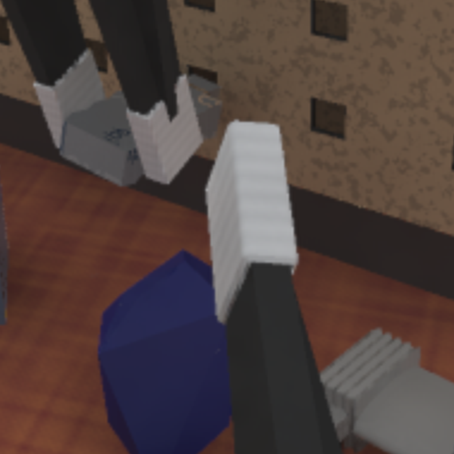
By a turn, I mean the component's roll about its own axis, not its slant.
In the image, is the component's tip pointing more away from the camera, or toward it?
away
